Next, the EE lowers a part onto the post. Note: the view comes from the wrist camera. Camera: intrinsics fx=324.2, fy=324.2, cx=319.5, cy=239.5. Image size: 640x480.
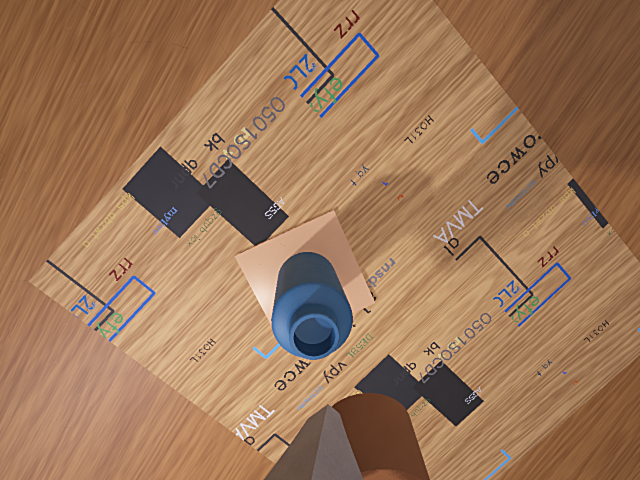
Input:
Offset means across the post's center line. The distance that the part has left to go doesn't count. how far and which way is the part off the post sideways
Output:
11.3 mm right
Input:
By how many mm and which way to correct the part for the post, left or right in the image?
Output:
11.3 mm left
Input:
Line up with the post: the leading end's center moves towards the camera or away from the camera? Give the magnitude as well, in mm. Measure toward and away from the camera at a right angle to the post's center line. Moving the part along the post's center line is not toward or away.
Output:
towards, 9.9 mm
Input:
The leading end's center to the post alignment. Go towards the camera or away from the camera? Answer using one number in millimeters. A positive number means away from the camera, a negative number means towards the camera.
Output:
-9.9
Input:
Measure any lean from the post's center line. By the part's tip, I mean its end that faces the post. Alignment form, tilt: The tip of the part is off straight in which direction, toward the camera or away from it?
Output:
The tip is off straight by 7° toward the camera.
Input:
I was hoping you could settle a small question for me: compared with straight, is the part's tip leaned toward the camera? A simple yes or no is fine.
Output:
Yes
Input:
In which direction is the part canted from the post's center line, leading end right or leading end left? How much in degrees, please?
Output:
right, 5°
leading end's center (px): x=365, y=427
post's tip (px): x=314, y=337
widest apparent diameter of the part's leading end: 90 px
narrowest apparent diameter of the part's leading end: 67 px
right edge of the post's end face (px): x=338, y=331
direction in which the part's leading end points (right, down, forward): [-0.01, -0.33, 0.94]
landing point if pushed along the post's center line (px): x=343, y=351
